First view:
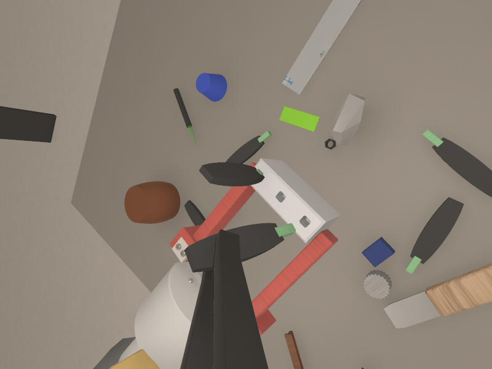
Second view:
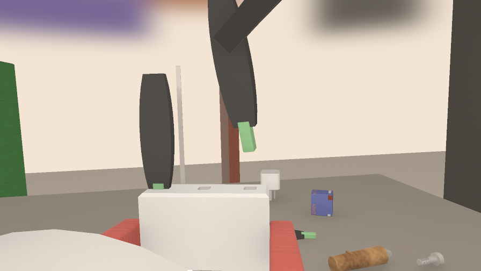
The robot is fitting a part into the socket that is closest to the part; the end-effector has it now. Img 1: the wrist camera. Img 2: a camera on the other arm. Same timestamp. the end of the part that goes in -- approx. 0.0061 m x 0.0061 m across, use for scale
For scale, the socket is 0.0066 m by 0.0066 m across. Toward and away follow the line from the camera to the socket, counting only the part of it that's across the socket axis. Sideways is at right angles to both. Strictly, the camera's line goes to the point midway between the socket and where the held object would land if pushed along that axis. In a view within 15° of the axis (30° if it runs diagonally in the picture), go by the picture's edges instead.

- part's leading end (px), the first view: (291, 229)
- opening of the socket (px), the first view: (305, 221)
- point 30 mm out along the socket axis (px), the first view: (286, 228)
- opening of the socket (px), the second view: (250, 188)
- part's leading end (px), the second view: (249, 149)
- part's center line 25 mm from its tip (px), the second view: (240, 102)
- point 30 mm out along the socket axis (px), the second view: (249, 131)
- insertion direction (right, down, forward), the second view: [0.02, 0.99, 0.10]
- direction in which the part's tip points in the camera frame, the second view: [0.19, 0.94, 0.29]
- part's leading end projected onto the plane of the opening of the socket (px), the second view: (250, 189)
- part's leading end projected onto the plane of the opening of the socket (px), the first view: (303, 224)
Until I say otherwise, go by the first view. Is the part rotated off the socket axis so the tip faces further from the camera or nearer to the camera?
nearer
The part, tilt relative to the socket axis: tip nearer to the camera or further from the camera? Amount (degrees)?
14.7° nearer
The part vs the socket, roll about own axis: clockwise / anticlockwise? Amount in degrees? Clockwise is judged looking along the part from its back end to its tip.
Can't tell exactly from this view: somewhere between 32.0° clockwise and 3.0° clockwise. I'd look again from closer, or from another side.
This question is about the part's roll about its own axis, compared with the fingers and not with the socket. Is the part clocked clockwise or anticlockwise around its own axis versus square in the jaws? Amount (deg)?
Hard to tell from this view: probably between 32.0° clockwise and 3.0° clockwise. I'd look again from closer, or from another side.
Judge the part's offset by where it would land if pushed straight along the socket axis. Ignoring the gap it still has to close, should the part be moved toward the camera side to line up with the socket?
Yes
